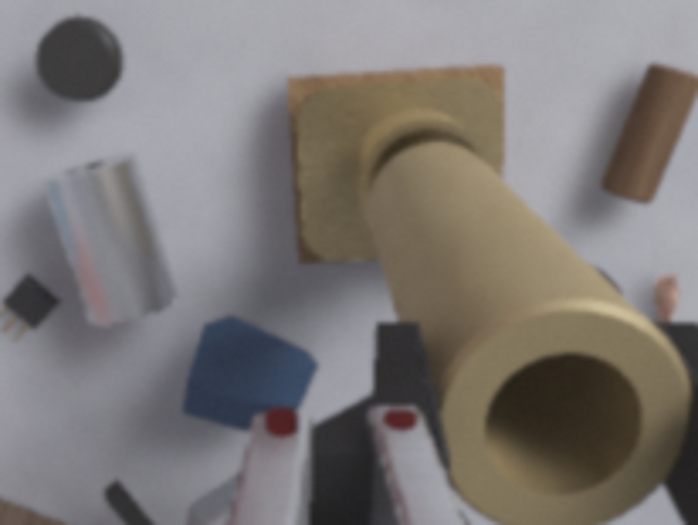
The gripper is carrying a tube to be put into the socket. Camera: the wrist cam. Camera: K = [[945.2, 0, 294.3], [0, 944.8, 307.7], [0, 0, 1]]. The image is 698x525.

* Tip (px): [434, 208]
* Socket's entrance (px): [427, 189]
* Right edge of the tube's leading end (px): [500, 209]
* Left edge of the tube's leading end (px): [367, 208]
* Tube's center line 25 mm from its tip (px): [447, 230]
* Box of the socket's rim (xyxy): [367, 128, 487, 247]
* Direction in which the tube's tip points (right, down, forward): [0.01, -0.32, 0.95]
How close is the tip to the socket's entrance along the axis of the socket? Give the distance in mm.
Can't tell exactly when looking along the axis: probably 17 to 48 mm. A look from the side would settle it.
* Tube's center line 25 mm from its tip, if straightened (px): [447, 230]
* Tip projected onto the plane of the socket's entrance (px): [420, 187]
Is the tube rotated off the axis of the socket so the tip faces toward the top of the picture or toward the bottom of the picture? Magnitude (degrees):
0.5° up
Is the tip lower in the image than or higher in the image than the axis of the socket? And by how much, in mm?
1 mm higher
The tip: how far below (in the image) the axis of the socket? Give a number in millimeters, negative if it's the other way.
-1
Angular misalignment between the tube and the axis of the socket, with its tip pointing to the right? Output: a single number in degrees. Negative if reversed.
0.4
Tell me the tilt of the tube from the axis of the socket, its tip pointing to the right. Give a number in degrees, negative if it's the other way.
0.4
